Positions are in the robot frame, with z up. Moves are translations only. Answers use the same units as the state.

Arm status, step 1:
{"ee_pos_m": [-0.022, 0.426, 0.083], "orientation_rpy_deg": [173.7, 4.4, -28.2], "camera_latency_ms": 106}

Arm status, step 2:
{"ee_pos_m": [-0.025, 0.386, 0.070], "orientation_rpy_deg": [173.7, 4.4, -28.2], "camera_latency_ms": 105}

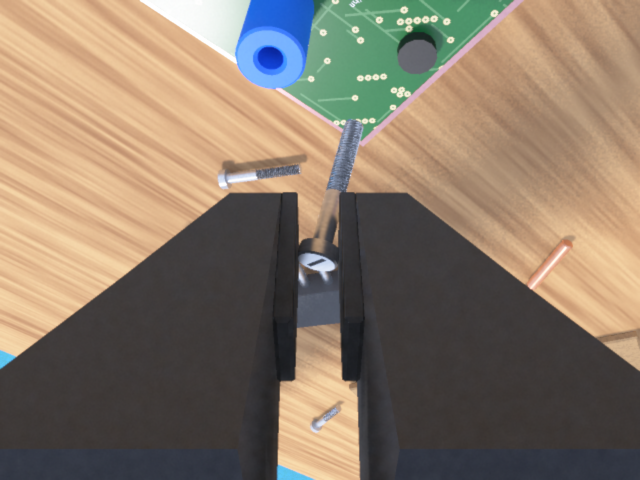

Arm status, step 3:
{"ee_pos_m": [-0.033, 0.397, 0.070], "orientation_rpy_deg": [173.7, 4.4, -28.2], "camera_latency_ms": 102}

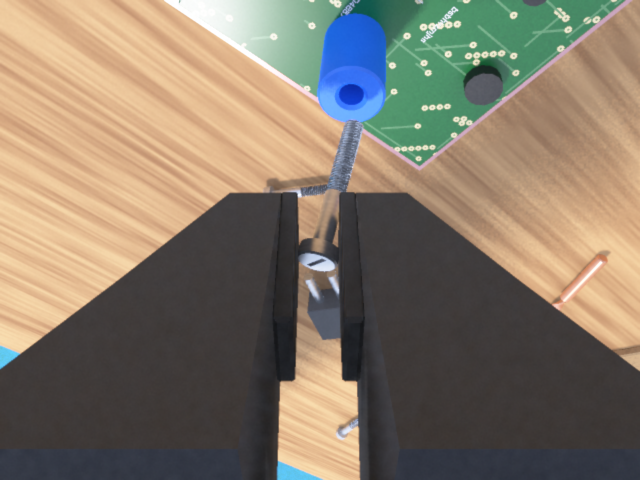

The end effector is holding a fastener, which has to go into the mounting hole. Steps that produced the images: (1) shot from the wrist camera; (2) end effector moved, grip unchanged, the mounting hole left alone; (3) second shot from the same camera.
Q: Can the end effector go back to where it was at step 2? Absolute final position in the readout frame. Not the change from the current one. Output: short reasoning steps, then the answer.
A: Now at [-0.033, 0.397, 0.070]
Move by [0.008, -0.011, 0.000]
x: -0.033 + 0.008 = -0.025
y: 0.397 - 0.011 = 0.386
z: 0.070 + 0.000 = 0.070
Answer: [-0.025, 0.386, 0.070]

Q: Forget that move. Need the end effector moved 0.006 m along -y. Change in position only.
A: [0.000, -0.006, 0.000]

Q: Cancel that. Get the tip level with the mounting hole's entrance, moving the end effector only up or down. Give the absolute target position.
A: [-0.033, 0.397, 0.065]
